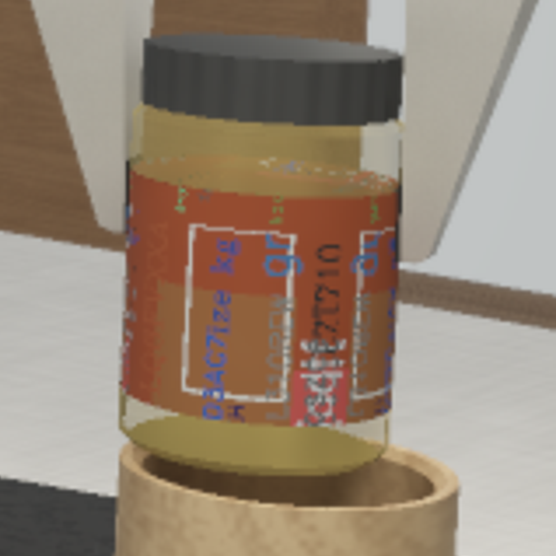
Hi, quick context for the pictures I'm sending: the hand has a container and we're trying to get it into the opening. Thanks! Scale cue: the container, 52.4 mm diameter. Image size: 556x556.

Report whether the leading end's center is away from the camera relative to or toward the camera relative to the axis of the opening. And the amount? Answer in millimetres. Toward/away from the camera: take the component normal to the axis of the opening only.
Hard to tell from this view: somewhere between 4.0 mm toward and 8.0 mm away. I'd look again from closer, or from another side.
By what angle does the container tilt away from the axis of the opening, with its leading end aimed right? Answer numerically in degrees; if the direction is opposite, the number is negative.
0
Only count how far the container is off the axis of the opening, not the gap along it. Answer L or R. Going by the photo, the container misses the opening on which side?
L
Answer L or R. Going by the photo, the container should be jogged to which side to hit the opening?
R
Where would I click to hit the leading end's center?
(251, 443)
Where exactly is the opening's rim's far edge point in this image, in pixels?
(288, 432)
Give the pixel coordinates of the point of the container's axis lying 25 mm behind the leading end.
(258, 317)
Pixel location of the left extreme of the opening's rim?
(141, 453)
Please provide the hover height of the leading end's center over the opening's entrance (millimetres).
2.5 mm
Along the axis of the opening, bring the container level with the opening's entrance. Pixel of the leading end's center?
(251, 456)
